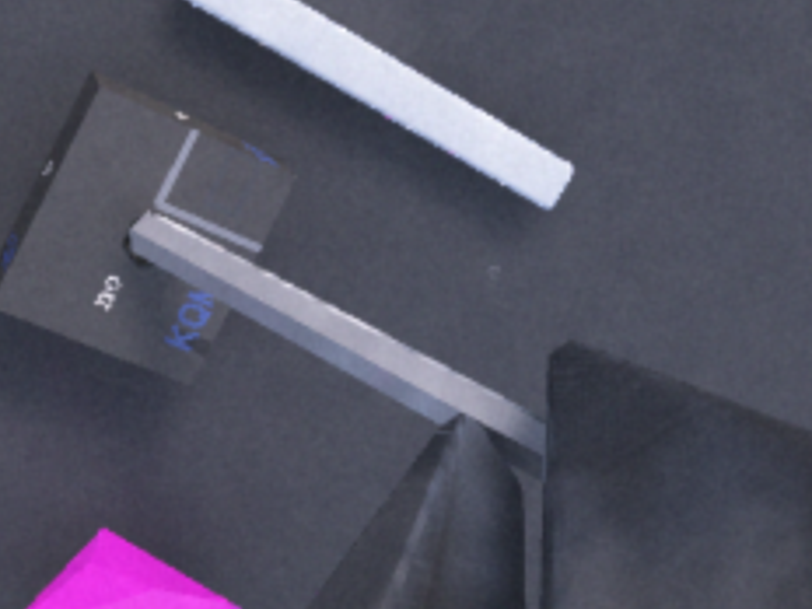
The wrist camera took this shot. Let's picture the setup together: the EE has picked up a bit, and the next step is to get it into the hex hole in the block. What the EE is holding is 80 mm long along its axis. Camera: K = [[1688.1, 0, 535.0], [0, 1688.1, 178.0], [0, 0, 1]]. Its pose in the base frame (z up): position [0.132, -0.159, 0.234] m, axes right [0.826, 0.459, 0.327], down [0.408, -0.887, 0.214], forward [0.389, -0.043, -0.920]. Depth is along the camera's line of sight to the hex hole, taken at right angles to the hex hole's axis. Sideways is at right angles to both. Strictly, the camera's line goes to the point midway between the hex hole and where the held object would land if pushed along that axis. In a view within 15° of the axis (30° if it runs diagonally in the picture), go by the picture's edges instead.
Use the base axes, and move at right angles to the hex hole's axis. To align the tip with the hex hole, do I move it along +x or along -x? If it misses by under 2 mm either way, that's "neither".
neither

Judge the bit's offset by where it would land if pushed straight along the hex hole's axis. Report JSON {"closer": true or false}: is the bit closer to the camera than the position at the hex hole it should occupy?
{"closer": true}

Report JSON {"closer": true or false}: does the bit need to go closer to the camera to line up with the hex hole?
{"closer": false}

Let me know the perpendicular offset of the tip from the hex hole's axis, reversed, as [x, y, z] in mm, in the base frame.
[1.5, -1.3, 0.0]

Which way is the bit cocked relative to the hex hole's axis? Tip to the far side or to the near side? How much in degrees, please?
19.5 deg to the near side

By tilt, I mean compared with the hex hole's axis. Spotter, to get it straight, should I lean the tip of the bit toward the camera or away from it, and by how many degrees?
Away from the camera, 19.5°

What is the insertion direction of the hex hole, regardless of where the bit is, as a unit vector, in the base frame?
[0.00, 0.00, -1.00]

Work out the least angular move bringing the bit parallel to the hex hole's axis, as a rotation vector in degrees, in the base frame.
[6, -29, 0]

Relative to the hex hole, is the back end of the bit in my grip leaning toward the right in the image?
Yes

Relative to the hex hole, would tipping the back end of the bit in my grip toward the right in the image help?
No

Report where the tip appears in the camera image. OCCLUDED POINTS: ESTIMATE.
[146, 233]

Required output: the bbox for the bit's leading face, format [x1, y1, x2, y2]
[128, 212, 164, 253]

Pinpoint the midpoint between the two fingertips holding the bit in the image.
[535, 423]

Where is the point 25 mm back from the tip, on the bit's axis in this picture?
[267, 299]

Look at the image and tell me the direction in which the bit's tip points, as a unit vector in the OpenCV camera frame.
[-0.73, -0.30, 0.62]

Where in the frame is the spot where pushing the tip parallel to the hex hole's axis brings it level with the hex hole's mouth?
[144, 228]
